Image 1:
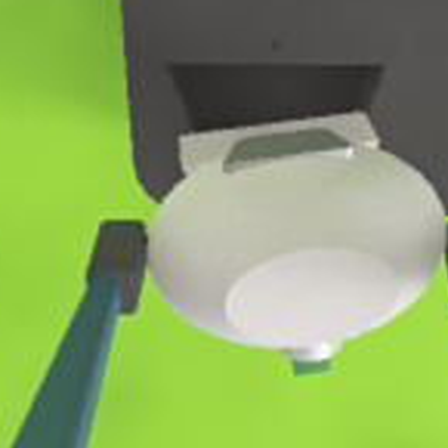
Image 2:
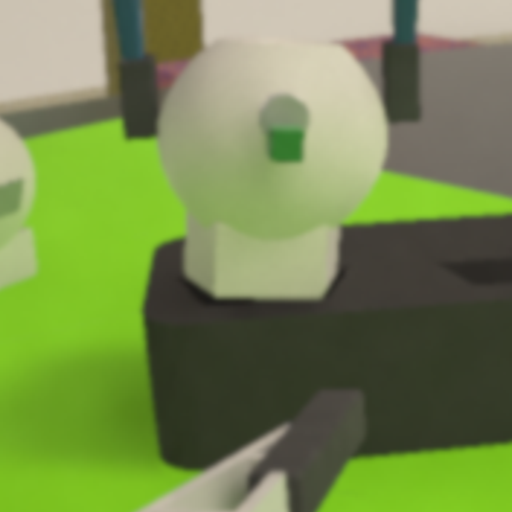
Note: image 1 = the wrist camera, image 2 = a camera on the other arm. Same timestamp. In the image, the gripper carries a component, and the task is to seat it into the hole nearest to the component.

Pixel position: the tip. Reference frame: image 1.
[276, 162]
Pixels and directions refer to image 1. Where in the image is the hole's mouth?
[276, 116]
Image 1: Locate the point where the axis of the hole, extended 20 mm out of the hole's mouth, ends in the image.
[274, 166]
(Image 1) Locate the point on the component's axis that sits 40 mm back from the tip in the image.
[304, 267]
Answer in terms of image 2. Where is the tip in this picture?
[264, 287]
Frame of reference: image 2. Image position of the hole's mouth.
[265, 286]
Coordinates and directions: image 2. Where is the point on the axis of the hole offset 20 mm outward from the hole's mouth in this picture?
[258, 192]
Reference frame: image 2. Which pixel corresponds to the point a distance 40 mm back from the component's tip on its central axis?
[276, 88]
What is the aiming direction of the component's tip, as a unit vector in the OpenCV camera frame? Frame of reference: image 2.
[-0.10, 0.96, 0.25]
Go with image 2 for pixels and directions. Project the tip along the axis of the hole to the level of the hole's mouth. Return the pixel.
[265, 298]
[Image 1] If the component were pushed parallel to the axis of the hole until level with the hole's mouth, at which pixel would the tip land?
[276, 157]
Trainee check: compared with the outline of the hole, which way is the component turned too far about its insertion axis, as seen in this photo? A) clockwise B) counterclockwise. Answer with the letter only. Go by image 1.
B
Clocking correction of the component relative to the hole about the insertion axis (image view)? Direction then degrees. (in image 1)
CW 5.3 deg
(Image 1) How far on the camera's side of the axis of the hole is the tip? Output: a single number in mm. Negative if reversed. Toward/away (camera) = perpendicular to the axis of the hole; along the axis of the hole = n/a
-7.6
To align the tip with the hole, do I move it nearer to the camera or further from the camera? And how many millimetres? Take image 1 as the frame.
nearer, 7.6 mm
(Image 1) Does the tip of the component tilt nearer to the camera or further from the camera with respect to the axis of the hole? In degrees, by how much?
further, 3.1 deg
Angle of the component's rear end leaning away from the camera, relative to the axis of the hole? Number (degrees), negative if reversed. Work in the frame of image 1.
-3.1
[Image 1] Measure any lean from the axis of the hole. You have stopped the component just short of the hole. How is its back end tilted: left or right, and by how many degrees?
Right, 6.6°
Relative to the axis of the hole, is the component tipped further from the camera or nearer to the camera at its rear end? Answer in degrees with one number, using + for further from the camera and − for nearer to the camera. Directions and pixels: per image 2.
+2.9
